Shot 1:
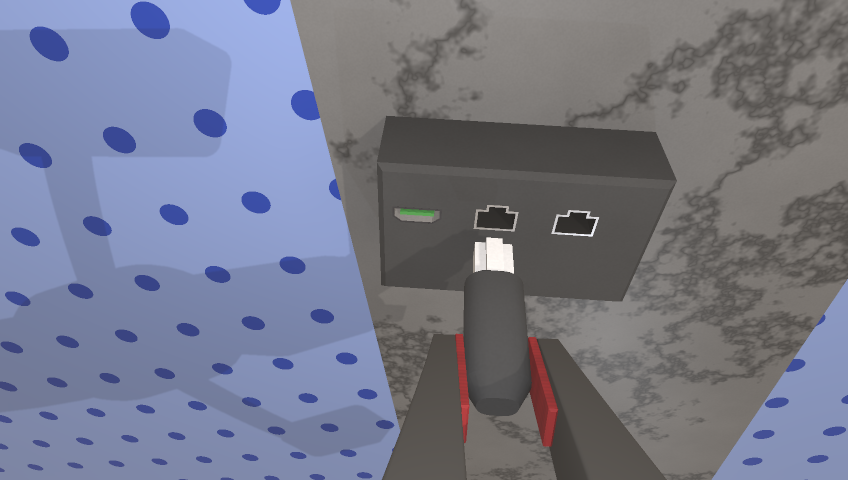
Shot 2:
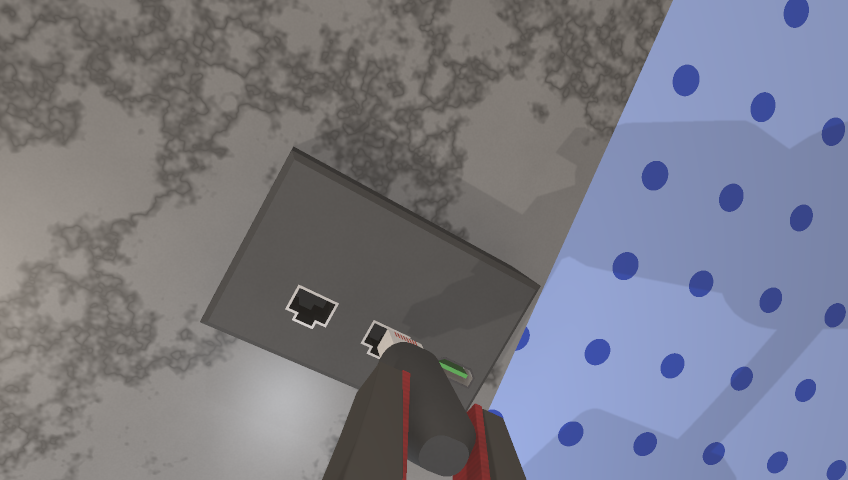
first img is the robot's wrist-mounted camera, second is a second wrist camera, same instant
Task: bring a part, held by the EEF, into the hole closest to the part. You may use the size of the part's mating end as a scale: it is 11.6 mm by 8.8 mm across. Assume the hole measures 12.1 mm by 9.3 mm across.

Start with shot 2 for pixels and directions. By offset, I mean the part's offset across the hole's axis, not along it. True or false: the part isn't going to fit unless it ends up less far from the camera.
False

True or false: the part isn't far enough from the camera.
True

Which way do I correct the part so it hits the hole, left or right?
left

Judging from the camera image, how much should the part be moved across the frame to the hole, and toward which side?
3.2 mm toward the left
